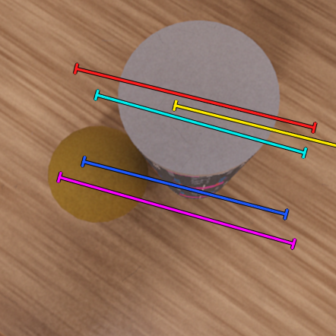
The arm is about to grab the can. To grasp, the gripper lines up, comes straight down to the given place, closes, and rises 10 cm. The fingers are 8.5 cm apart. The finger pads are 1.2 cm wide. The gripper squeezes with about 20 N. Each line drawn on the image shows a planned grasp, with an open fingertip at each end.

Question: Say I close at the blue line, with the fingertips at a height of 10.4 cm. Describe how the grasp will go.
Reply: It slips out as the fingers close.
